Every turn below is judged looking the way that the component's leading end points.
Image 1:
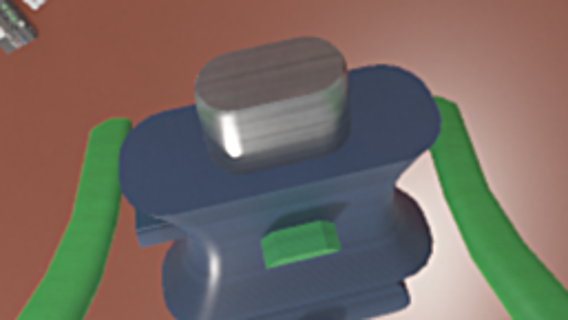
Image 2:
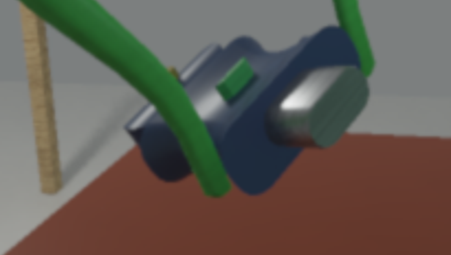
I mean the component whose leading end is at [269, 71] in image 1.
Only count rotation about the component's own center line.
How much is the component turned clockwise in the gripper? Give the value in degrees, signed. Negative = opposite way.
8

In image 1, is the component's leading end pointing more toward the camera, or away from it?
Toward

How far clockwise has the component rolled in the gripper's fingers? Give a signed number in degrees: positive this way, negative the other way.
8
